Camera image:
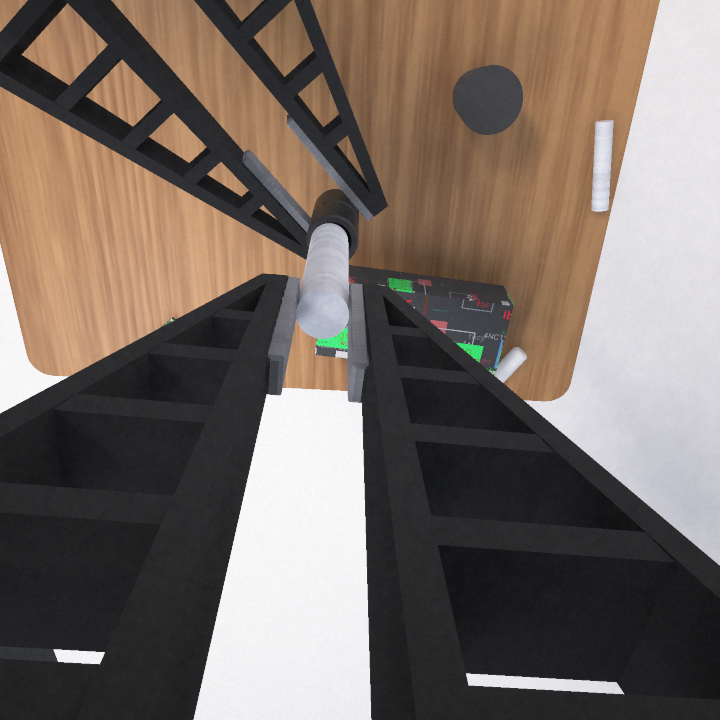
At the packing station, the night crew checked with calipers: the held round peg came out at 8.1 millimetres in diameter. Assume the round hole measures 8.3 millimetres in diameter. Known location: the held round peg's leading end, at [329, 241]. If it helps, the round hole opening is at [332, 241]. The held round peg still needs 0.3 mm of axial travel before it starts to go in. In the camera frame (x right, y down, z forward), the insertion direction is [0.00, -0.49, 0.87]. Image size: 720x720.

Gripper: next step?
Swing the held round peg's rear end 3° to the far side, pivoting on its tip. Move the held round peg 0.6 mm right. Then push it straight in.
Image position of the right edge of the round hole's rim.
[351, 244]
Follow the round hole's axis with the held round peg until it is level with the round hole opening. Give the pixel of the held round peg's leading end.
[329, 241]
